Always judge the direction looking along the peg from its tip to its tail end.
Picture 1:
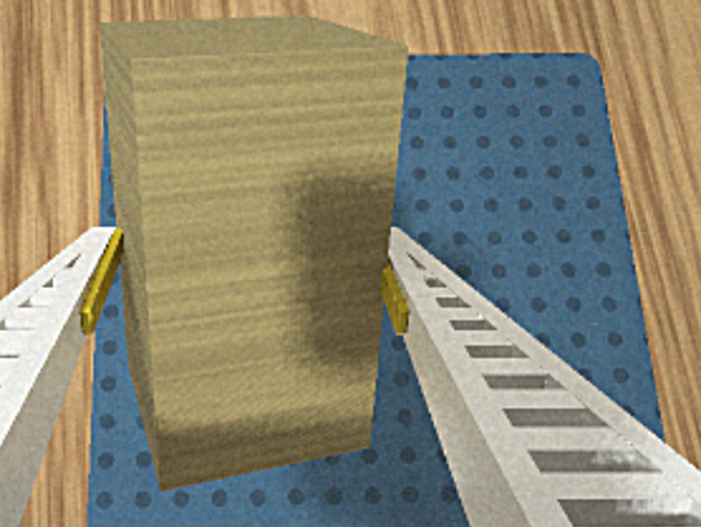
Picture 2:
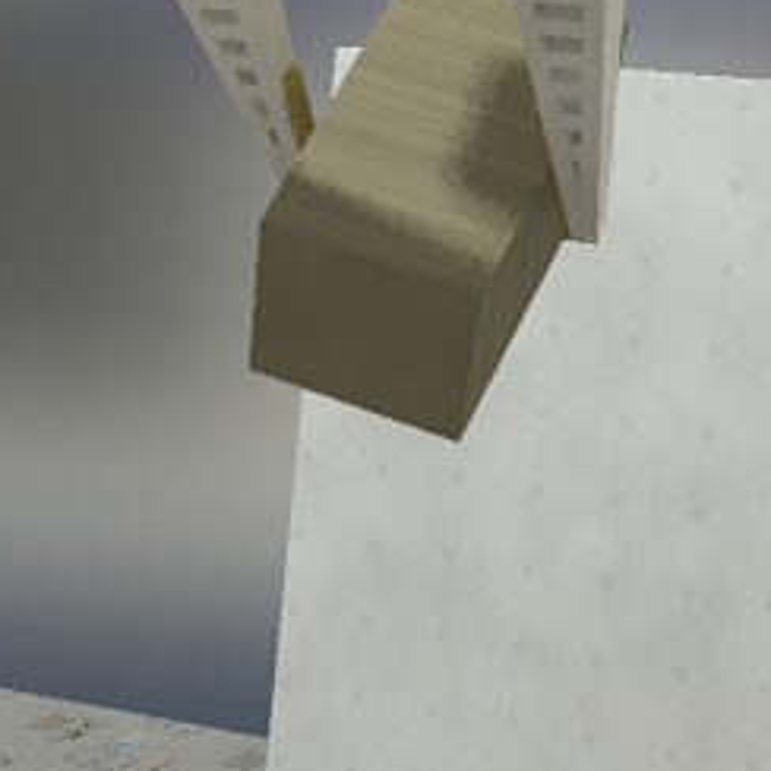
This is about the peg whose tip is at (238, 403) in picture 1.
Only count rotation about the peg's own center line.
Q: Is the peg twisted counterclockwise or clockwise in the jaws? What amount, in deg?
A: 17° clockwise
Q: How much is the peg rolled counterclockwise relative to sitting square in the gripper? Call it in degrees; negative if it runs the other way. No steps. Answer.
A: -17
